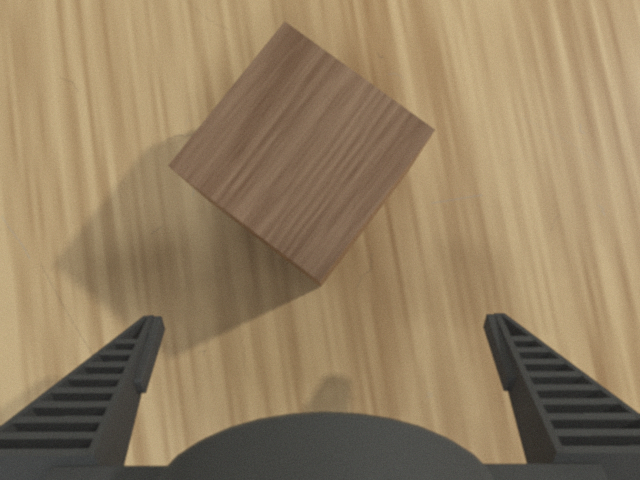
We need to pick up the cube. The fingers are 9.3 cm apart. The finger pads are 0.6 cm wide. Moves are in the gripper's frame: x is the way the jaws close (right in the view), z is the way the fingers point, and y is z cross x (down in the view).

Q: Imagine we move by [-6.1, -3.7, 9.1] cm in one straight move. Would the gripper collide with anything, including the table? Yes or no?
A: Yes

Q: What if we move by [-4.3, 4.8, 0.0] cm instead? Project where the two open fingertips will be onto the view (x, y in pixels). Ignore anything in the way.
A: [68, 418] and [336, 417]

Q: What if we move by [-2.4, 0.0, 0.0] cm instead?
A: [83, 322] and [402, 320]

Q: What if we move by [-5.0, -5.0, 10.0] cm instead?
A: [68, 36] and [313, 34]

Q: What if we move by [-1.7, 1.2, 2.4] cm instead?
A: [138, 293] and [410, 291]

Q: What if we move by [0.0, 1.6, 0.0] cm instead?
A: [173, 357] and [474, 355]

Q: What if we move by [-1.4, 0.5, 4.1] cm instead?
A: [154, 246] and [414, 244]

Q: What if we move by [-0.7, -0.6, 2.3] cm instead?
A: [156, 257] and [449, 255]

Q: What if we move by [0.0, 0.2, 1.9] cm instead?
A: [178, 282] and [469, 280]
